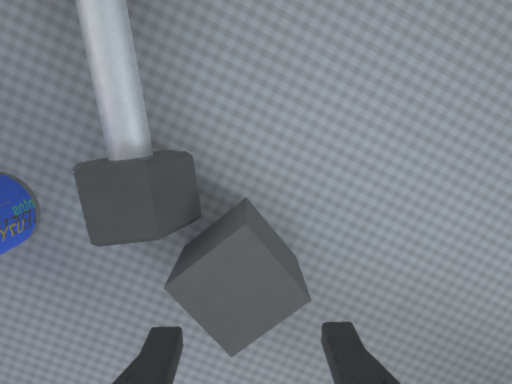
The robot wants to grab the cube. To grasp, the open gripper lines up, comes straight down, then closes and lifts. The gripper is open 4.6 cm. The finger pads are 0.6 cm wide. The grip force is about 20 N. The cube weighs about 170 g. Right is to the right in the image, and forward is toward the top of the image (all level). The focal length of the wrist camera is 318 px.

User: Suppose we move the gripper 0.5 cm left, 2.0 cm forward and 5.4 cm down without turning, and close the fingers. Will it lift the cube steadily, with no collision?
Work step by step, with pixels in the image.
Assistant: Open fingertips: (193, 227) and (288, 225)
Their height above the table: 6.6 cm
Way in: clear.
Between the pads: nothing. They close 1.0 cm short of it.
Answer: No.
